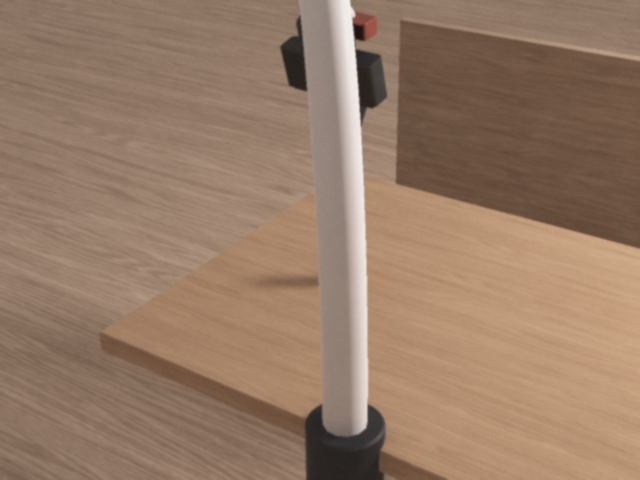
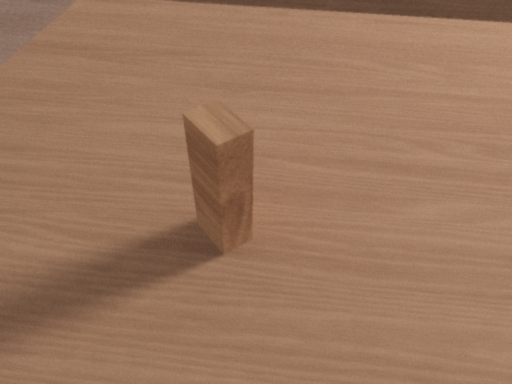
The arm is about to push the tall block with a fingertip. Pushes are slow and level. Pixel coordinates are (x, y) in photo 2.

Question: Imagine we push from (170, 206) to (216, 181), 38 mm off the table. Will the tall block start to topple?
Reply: Yes

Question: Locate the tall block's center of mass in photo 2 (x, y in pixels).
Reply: (221, 183)
